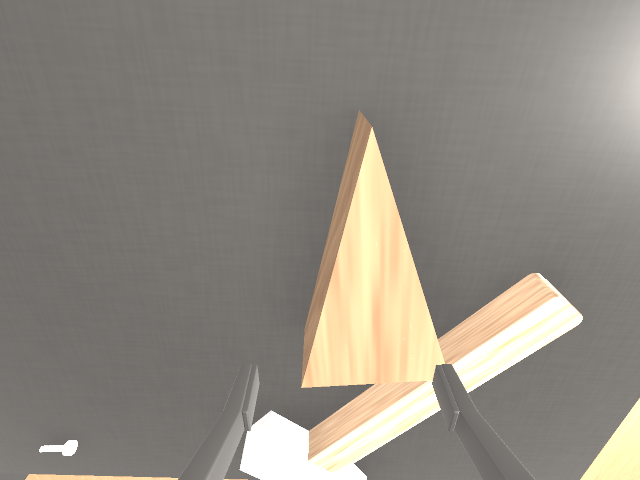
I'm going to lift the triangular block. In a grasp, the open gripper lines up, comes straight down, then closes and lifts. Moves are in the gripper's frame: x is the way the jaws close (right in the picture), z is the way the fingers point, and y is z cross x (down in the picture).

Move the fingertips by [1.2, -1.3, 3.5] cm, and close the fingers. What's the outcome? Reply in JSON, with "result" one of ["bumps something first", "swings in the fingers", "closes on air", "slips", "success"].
{"result": "success"}

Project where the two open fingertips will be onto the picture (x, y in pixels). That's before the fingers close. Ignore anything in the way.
[294, 292] and [441, 292]
